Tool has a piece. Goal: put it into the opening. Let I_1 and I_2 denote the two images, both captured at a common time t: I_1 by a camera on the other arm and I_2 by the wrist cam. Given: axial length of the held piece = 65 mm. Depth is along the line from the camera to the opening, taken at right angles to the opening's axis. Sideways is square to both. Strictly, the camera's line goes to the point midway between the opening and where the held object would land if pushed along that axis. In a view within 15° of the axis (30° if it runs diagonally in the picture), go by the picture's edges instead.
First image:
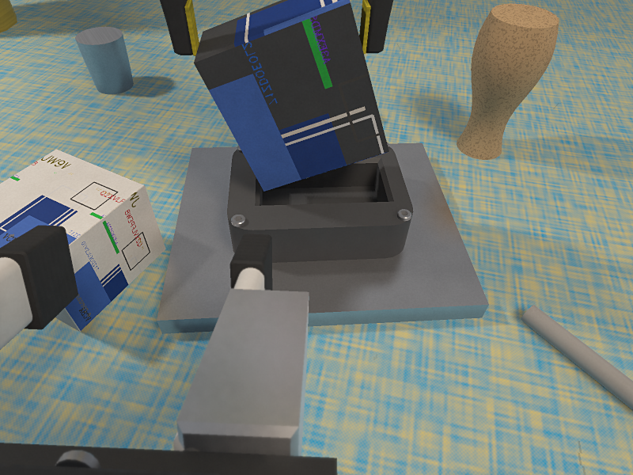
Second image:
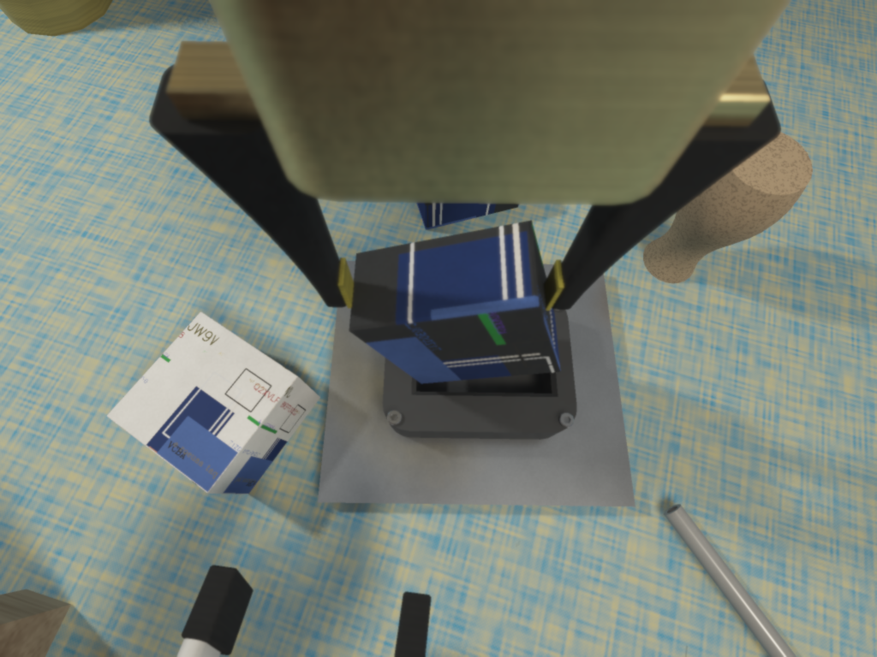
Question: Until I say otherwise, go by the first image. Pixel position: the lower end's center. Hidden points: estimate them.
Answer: [322, 155]
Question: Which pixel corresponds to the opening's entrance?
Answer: [322, 180]
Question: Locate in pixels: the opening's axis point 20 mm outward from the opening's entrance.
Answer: [323, 145]
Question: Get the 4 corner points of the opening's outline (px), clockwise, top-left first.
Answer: [260, 162], [378, 159], [389, 198], [259, 202]
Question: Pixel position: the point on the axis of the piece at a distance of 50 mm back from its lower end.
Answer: [283, 54]
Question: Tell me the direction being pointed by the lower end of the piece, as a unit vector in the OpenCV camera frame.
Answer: [0.32, 0.66, 0.68]
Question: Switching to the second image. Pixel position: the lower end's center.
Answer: [486, 346]
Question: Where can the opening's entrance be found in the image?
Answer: [483, 358]
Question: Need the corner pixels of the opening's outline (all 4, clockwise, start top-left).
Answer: [417, 326], [547, 328], [553, 392], [415, 390]
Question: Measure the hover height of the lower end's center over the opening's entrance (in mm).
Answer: 13.7 mm
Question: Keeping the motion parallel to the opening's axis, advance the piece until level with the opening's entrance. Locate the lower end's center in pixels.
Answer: [483, 355]
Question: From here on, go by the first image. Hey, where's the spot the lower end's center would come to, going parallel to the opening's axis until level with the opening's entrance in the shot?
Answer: [321, 178]
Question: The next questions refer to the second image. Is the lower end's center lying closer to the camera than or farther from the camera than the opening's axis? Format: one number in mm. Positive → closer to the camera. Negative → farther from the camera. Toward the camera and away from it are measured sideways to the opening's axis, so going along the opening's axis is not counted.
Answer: -1.1
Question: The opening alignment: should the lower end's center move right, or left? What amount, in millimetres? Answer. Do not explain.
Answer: Right, 0.5 mm
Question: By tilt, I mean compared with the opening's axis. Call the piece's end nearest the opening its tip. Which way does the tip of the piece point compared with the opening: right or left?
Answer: Right
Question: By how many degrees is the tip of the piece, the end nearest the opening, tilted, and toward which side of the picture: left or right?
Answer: 19° to the right
